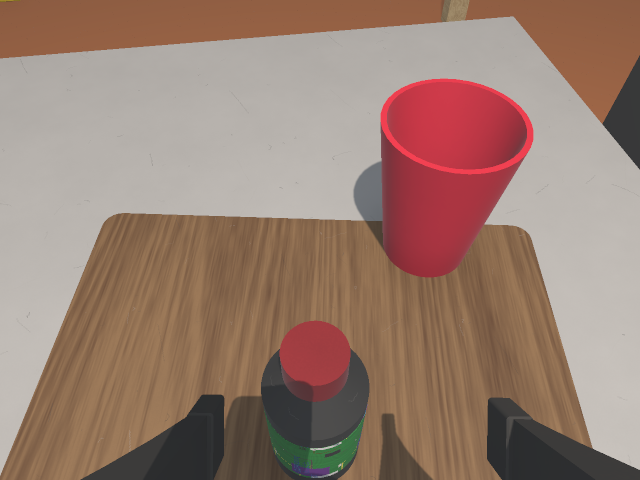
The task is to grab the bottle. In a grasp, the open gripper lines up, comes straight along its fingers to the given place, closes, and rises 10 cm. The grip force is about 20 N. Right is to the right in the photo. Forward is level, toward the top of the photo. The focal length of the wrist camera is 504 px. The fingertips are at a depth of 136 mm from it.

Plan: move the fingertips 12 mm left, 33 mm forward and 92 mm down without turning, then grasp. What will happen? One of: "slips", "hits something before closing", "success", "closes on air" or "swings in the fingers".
success

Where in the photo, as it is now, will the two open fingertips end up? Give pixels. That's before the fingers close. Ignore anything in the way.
[236, 422] and [393, 424]

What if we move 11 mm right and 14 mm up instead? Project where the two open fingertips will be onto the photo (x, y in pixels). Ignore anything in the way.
[260, 406] and [546, 409]

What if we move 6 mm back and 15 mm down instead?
[229, 465] and [477, 467]

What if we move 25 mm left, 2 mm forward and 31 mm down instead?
[160, 452] and [382, 454]

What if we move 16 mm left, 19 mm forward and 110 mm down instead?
[227, 466] and [380, 468]
